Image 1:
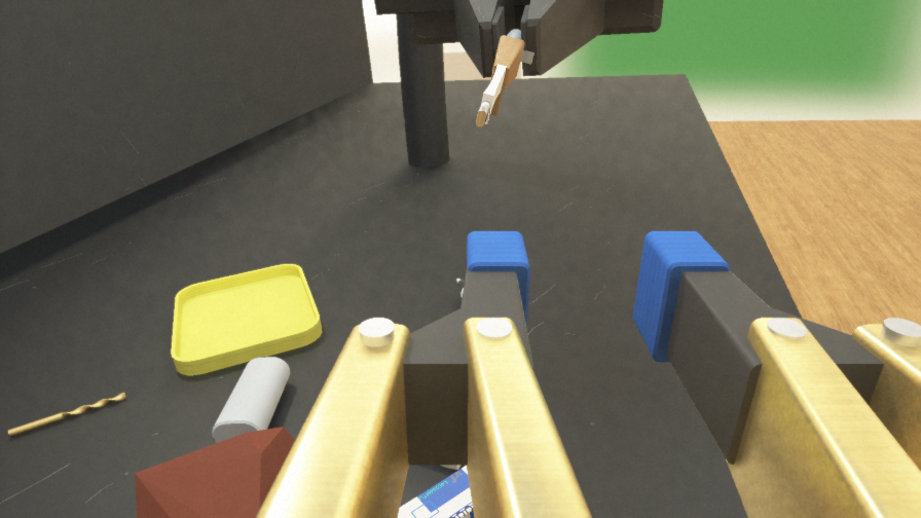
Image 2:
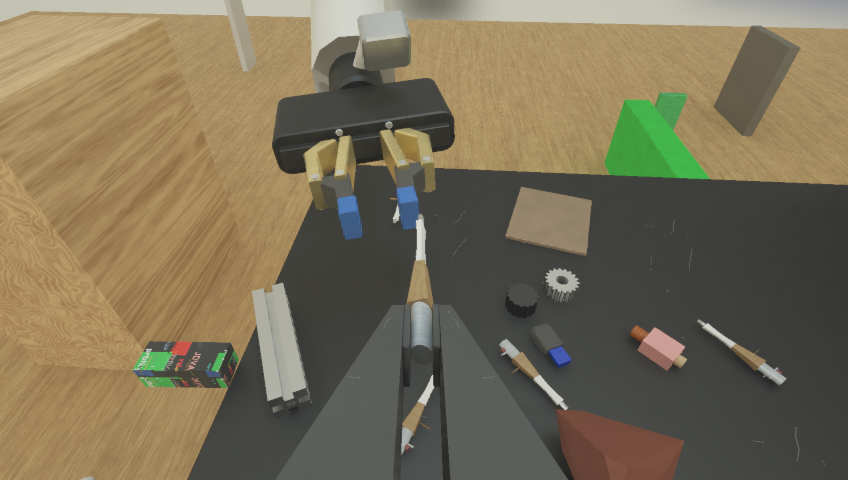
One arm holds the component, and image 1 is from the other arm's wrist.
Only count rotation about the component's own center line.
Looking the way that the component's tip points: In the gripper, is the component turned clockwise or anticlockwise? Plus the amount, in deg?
16.4° anticlockwise
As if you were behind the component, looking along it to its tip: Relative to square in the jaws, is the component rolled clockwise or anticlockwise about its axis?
Anticlockwise
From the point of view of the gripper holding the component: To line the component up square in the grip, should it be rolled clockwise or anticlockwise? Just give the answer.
Clockwise
